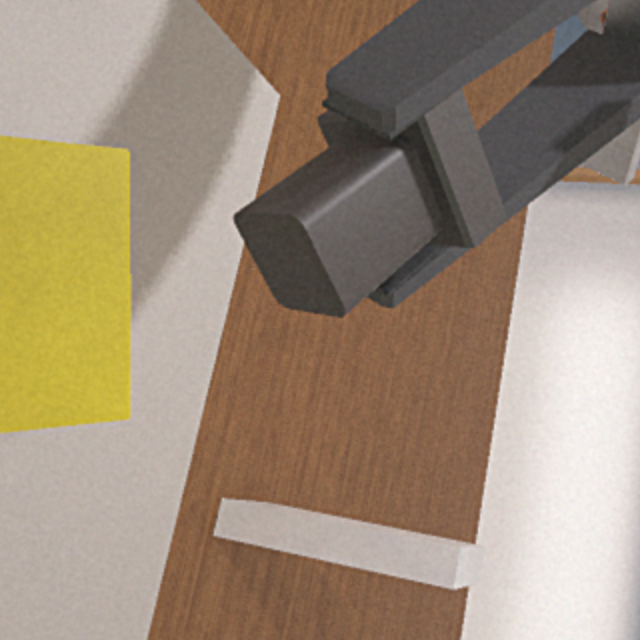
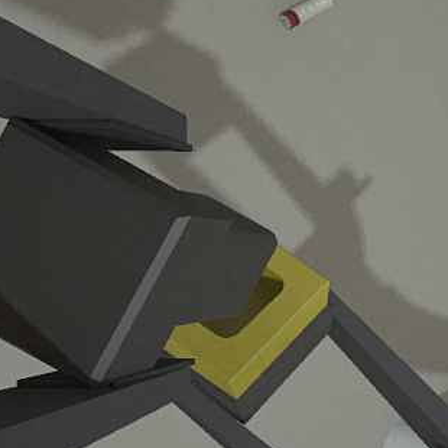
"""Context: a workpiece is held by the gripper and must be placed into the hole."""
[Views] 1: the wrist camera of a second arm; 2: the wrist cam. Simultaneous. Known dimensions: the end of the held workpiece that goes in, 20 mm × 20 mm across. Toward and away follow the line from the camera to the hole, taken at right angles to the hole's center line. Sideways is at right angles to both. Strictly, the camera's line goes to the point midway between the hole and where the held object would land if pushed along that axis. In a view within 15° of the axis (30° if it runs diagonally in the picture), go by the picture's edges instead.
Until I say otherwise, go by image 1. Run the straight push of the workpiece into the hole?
Not yet. Swing the workpiece's rear end 35° down in the image and 3° closer to the camera, pivoting on its tip. Roll it 6° clockwise, as seen from its rear end. Move the workpiece 3.4 mm down in the image and 4.7 mm farther from the camera. Then push it straight in.

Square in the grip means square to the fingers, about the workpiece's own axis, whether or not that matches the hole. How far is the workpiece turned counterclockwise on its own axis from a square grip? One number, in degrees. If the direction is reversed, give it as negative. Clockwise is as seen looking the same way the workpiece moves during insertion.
-29
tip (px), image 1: x=288, y=265
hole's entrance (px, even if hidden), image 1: x=90, y=284
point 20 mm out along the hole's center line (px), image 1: x=218, y=285
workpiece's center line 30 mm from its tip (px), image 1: x=400, y=176
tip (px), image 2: x=216, y=255
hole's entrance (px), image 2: x=225, y=288
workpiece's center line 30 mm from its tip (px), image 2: x=102, y=254
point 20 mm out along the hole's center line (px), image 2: x=216, y=253
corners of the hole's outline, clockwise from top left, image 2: x=155, y=292, x=223, y=236, x=289, y=283, x=228, y=343
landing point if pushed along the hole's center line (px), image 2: x=231, y=308
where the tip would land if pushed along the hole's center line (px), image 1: x=100, y=261

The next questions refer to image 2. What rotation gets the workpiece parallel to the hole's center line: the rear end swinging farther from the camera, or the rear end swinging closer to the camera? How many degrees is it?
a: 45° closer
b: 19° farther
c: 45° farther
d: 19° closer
b
